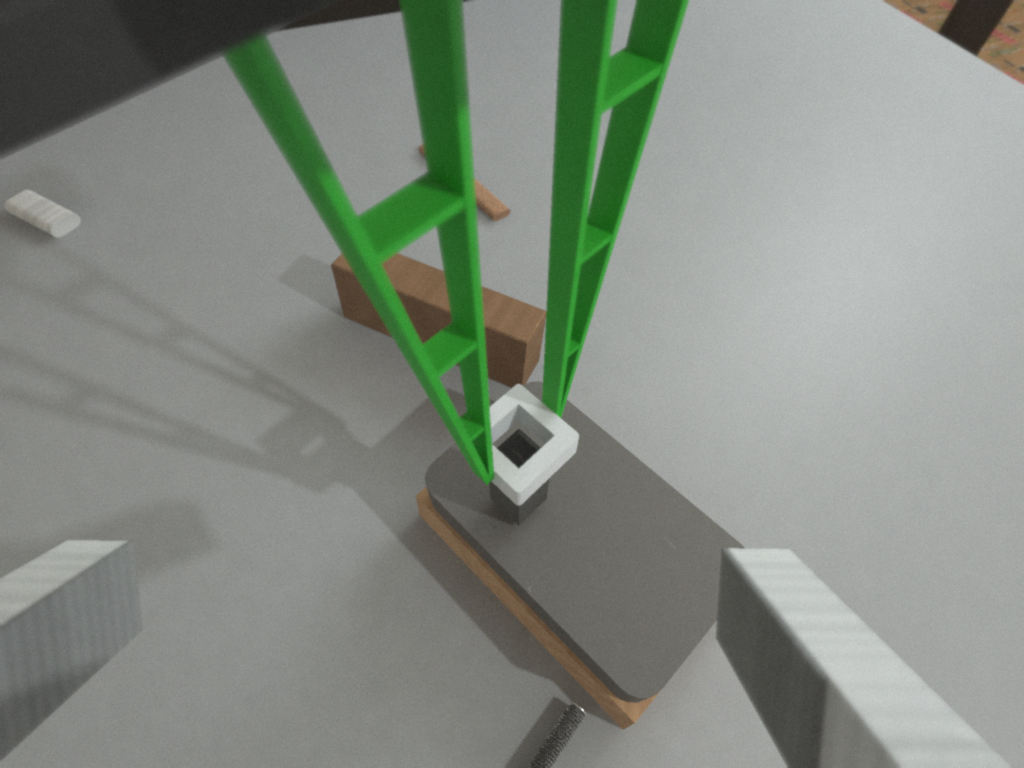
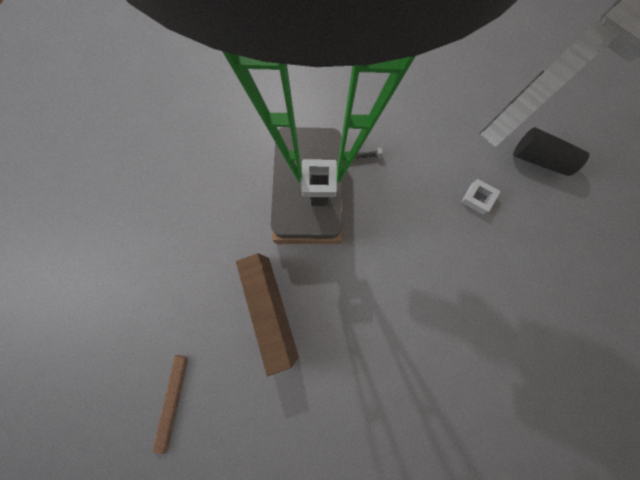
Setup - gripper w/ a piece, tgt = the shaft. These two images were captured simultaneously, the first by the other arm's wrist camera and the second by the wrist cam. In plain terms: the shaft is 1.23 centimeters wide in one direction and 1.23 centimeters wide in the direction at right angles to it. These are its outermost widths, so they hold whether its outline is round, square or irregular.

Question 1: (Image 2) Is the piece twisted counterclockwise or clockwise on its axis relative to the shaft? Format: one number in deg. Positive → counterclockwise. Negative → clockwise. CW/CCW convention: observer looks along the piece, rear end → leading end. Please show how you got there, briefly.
Across its leading end, its midline runs from (302, 181) to (335, 181)
Matched to the shaft, that would run from (302, 181) to (335, 181)
So it's rolled about 0°
Answer: 0
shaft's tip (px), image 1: (519, 454)
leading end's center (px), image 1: (518, 451)
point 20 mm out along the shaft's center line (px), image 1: (519, 418)
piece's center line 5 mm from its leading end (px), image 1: (518, 442)
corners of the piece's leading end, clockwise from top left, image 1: (459, 450), (518, 399), (577, 451), (518, 507)
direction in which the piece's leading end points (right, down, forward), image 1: [0.00, 0.52, 0.85]
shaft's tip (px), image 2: (319, 182)
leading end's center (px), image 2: (319, 181)
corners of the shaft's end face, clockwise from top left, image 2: (313, 176), (325, 176), (325, 188), (312, 187)
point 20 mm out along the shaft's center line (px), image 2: (319, 168)
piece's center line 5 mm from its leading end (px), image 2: (319, 178)
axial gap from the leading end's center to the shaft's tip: 1.6 mm
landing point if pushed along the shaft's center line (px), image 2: (319, 182)
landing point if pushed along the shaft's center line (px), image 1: (518, 453)
